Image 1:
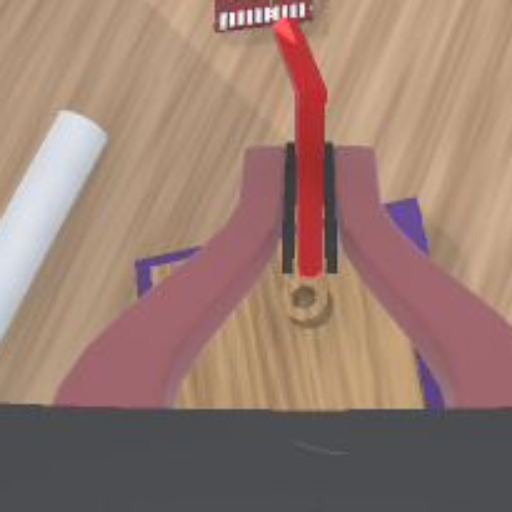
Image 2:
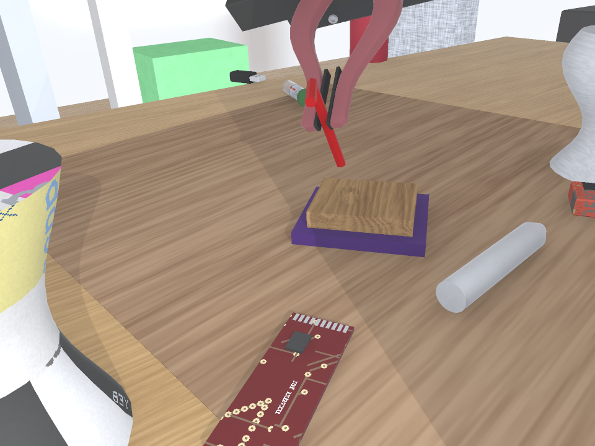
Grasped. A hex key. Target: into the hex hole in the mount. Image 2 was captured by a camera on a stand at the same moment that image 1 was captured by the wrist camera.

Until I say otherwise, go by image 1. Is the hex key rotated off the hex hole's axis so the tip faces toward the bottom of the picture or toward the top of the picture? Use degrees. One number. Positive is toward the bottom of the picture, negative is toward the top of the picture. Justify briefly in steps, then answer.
Tip at (309, 269)
30 mm back along its center line: (309, 138)
If it were straight, that would be at (264, 193)
The difference has a component of 57.9 px toward the top of the picture
At about 6.32 px/mm, that's 57.9 / 6.32 = 9.2 mm
Its back end leans asin(9.2 / 30) = 18° that way, so its tip points toward the bottom of the picture
Answer: 18
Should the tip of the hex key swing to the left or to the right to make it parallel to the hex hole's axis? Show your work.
Tip at (309, 269)
30 mm back along its center line: (309, 138)
If it were straight, that would be at (264, 193)
The difference has a component of 41.8 px to the right
At about 6.86 px/mm, that's 41.8 / 6.86 = 6.1 mm
Its back end leans asin(6.1 / 30) = 12° that way, so its tip points to the left
Answer: right
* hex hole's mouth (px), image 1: (304, 297)
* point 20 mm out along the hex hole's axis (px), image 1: (276, 256)
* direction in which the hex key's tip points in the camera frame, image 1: [0.00, 0.70, 0.71]
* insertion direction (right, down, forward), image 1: [0.21, 0.44, 0.87]
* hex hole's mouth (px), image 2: (349, 189)
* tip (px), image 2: (341, 164)
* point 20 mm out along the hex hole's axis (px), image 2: (349, 147)
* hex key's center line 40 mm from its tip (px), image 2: (311, 84)
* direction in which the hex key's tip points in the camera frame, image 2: [0.35, 0.71, 0.61]
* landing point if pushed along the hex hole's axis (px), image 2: (341, 189)
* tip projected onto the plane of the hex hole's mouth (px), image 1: (324, 292)
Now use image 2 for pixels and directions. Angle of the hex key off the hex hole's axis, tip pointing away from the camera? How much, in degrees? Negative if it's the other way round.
14
